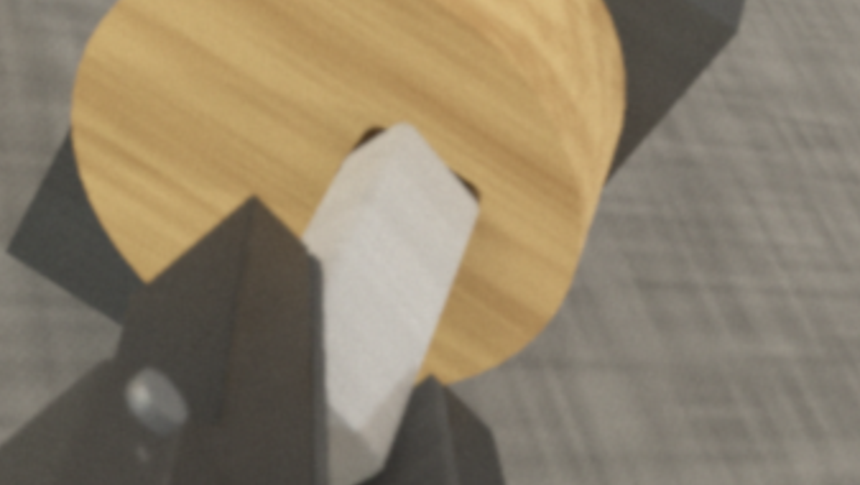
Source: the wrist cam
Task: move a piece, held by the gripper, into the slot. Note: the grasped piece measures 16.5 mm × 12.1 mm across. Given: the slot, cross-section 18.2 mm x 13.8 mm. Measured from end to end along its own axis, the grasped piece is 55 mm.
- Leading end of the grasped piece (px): (411, 186)
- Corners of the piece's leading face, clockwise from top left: (339, 161), (406, 117), (484, 210), (415, 253)
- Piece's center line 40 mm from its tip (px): (333, 354)
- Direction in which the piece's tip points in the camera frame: [0.28, -0.39, 0.88]
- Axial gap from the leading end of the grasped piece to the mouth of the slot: 1.5 mm
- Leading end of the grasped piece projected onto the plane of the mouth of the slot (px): (414, 179)
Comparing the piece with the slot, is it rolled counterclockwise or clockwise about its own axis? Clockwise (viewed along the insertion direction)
Clockwise
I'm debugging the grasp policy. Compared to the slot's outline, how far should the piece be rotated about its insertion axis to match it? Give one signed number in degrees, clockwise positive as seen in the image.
-19°
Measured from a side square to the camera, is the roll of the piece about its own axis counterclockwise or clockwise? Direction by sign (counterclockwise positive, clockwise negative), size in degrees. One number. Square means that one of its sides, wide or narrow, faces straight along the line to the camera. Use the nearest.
-29
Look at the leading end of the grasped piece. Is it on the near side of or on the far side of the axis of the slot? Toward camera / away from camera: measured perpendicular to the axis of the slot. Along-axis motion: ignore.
Near side
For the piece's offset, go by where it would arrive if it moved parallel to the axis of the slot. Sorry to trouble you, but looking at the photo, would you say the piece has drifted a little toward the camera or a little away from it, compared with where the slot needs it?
toward
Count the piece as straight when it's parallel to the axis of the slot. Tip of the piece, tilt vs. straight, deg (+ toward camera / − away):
-9°
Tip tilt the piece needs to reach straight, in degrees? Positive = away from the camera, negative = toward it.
-9°
